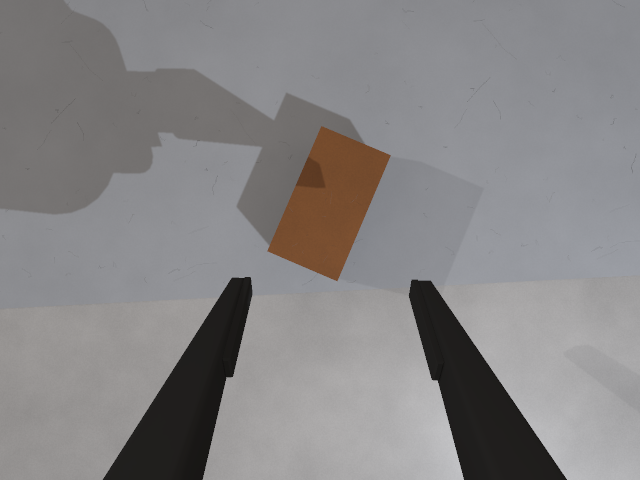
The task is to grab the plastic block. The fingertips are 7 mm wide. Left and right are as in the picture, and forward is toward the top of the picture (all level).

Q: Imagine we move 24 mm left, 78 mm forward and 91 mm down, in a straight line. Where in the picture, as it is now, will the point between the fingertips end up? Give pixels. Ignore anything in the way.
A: (285, 137)

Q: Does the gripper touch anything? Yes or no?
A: Yes

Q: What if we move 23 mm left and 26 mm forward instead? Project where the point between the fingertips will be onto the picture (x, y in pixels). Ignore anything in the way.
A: (263, 209)

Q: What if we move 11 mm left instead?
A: (296, 286)
